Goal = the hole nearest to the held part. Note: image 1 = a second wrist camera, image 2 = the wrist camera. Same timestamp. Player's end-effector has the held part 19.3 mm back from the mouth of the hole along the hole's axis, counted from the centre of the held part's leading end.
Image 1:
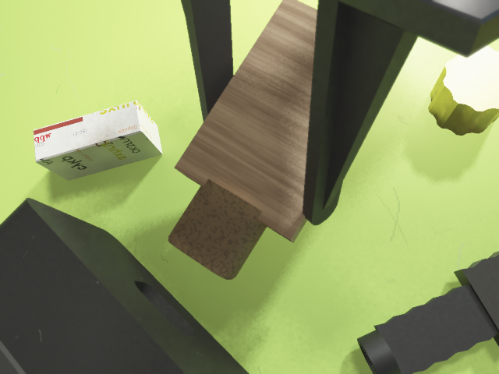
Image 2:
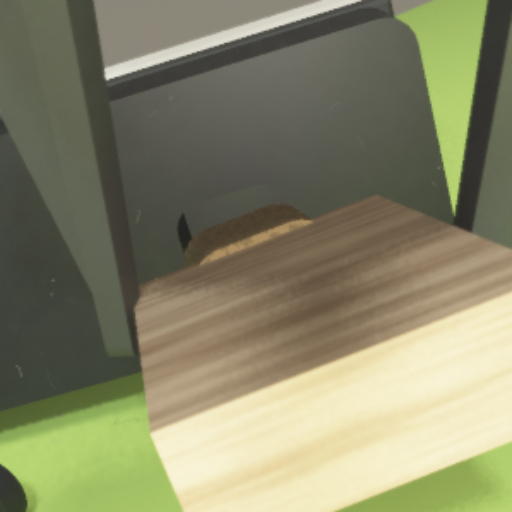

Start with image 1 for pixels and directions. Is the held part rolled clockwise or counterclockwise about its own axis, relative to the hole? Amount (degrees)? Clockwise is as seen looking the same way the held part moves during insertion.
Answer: 3 deg counterclockwise
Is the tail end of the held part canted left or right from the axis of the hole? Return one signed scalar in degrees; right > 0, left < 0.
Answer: -10
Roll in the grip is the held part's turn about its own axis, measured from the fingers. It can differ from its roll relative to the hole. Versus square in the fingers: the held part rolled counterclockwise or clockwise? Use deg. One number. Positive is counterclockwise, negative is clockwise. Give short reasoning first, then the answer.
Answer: Across its tip, its midline runs from (172, 241) to (230, 279)
Square in the fingers, that would run from (177, 242) to (226, 278)
So it's rolled about 19° counterclockwise
Final answer: +19
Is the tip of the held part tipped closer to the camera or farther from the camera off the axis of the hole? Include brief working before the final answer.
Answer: If it were straight, the held part would be seen about 86° from end-on
It's seen about 83° from end-on
Its tail end leans 86 - 83 = 3° closer to the camera, so its tip points farther from the camera
Final answer: farther
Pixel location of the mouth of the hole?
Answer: (165, 308)
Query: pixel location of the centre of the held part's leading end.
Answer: (200, 260)
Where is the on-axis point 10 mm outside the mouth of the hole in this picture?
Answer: (186, 285)
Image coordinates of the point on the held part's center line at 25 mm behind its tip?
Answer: (239, 198)
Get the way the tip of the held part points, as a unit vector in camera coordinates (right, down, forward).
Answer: [-0.53, 0.84, -0.08]
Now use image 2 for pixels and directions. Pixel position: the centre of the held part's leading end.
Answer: (251, 261)
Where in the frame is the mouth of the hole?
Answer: (239, 235)
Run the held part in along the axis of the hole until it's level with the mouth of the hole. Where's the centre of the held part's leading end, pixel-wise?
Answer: (249, 233)
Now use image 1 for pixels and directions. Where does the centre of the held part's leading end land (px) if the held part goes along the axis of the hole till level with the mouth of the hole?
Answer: (161, 303)
